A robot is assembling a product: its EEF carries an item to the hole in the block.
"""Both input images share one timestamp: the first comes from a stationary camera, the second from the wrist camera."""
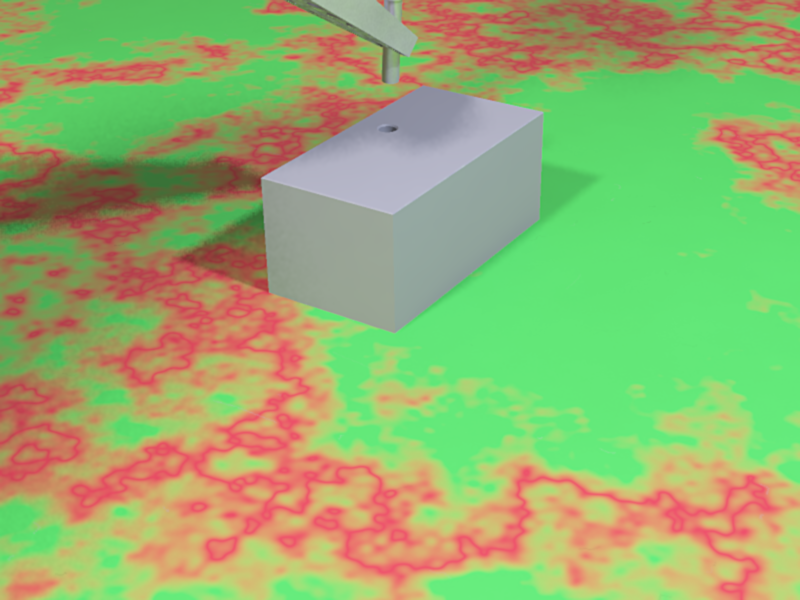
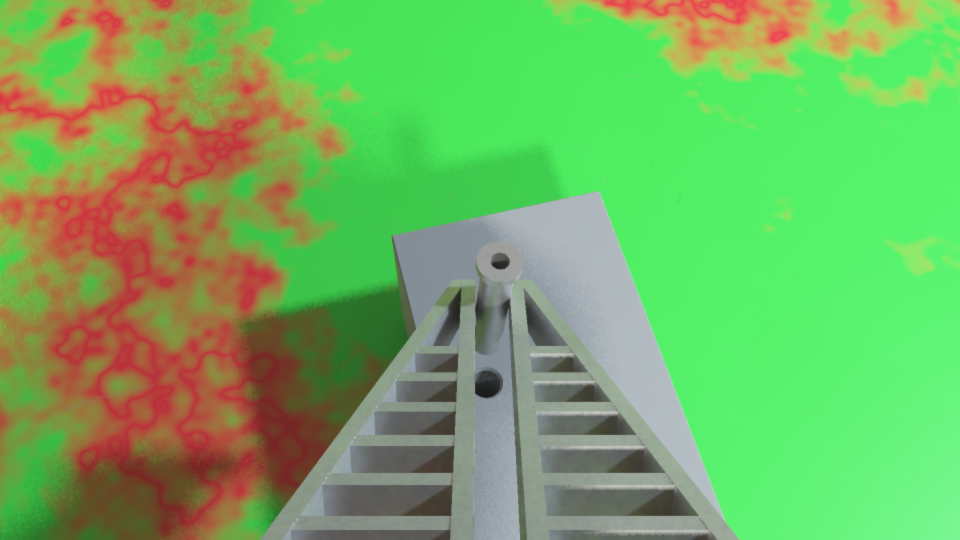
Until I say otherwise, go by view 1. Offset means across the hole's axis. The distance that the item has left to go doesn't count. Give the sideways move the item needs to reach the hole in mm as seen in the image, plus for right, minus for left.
-1.2 mm

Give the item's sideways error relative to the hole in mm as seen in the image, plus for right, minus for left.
+1.2 mm

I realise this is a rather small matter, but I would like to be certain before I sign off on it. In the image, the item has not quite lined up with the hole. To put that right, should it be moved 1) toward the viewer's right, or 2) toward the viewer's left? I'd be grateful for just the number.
2

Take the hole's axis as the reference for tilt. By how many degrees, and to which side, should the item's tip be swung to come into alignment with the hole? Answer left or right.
3 degrees, right

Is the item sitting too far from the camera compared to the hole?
Yes

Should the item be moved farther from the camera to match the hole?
No

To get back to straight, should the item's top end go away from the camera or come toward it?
Away

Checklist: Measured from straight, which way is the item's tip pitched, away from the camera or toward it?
The tip is pitched 3° away from the camera.

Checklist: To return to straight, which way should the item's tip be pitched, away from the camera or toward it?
The tip should be pitched 3° toward the camera.
